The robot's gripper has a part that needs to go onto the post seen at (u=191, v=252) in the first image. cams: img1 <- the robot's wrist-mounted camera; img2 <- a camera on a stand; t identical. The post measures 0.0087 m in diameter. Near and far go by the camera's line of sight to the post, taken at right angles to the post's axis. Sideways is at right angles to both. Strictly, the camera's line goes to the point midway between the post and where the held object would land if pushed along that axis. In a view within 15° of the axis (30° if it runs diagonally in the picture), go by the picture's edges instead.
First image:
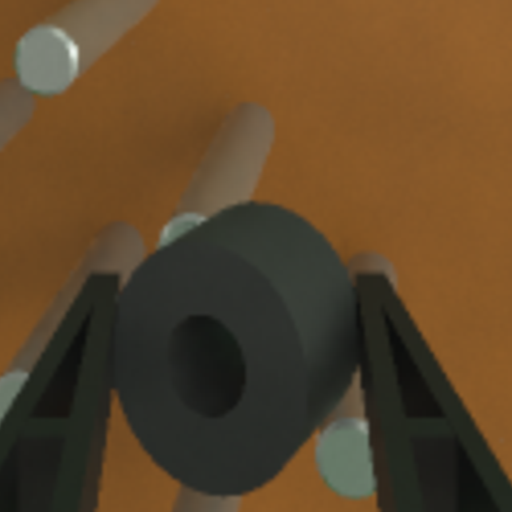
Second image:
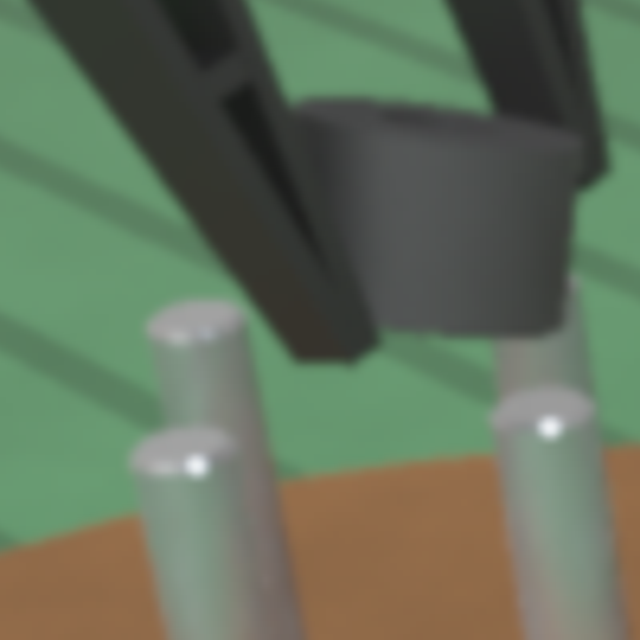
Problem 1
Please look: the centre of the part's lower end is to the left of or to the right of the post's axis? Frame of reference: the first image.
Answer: right

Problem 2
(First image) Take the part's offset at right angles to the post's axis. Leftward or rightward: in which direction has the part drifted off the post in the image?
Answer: Rightward

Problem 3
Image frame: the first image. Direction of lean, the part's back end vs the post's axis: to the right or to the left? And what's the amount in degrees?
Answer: 17° left

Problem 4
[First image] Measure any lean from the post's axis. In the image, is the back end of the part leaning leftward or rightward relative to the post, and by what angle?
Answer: Leftward, 17°
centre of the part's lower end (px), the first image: (267, 311)
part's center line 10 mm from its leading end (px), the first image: (227, 345)
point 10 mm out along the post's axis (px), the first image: (174, 287)
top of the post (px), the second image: (541, 405)
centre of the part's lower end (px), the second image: (421, 310)
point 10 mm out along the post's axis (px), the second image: (524, 293)
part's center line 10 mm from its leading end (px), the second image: (432, 187)
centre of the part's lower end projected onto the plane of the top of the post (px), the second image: (444, 452)
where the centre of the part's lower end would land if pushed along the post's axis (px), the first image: (280, 265)

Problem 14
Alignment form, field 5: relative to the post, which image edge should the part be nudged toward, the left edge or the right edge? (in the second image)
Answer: Right edge

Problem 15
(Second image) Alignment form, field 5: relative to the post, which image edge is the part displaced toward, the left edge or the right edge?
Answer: Left edge
